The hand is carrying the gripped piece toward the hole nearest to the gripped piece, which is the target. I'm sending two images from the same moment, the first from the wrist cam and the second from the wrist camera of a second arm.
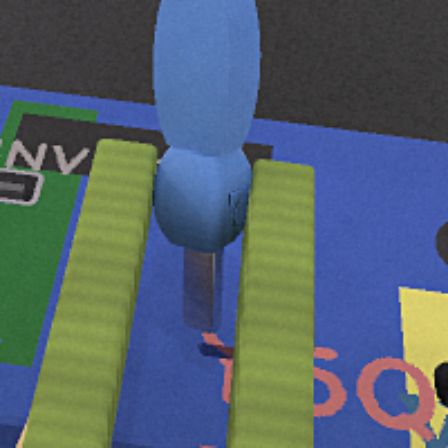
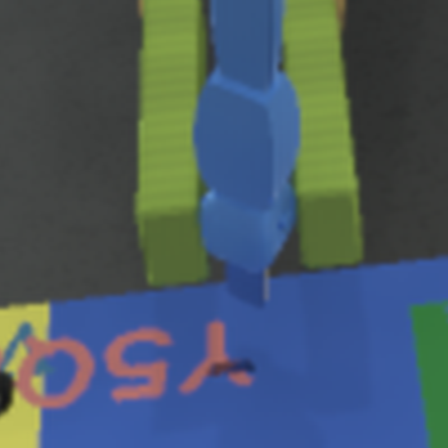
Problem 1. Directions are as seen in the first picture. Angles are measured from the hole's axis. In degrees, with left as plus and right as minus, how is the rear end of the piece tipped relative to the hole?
+6°
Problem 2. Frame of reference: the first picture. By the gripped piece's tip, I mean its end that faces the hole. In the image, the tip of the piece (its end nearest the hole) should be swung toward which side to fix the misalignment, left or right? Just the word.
left
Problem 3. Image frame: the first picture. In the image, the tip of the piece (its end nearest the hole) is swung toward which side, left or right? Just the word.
right
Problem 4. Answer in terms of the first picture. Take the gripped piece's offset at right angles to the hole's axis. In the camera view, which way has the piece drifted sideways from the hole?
To the left
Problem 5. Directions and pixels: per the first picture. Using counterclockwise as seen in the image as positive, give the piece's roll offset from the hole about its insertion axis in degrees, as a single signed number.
-30
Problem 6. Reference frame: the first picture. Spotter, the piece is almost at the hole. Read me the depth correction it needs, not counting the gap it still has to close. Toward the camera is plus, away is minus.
-3 mm
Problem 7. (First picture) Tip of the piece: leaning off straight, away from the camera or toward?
Toward
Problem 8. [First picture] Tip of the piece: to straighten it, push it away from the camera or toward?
Away
